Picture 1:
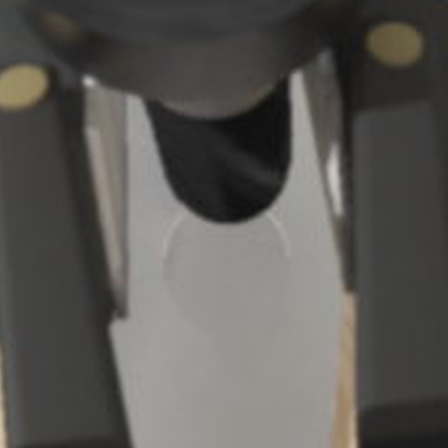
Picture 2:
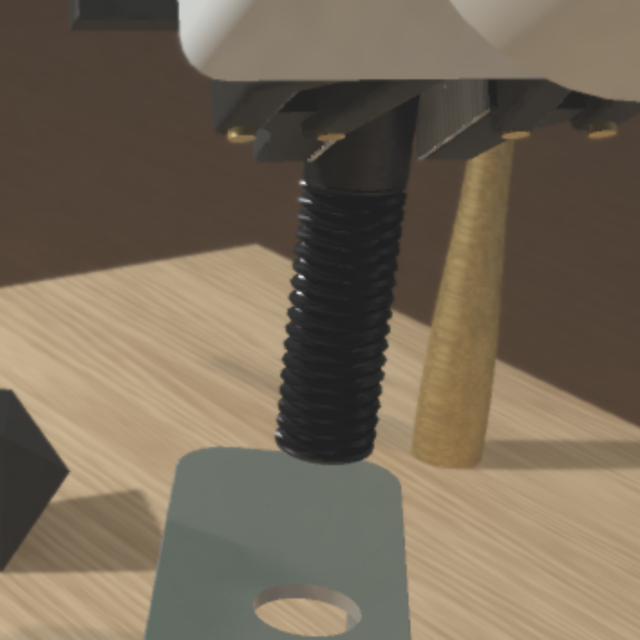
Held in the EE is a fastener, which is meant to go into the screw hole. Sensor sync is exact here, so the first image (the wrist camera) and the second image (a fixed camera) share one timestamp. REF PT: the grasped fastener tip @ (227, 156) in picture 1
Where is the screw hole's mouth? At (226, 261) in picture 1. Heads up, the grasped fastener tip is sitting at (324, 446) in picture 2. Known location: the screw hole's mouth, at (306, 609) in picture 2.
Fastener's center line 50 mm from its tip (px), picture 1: (210, 44)
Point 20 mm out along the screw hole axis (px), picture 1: (221, 236)
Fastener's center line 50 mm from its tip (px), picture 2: (352, 200)
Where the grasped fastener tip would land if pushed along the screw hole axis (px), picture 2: (307, 589)
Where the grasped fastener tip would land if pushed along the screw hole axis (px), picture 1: (234, 206)
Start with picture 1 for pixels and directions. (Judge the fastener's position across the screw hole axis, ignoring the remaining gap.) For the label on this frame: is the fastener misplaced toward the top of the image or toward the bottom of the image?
Top
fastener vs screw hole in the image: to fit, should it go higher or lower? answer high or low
low
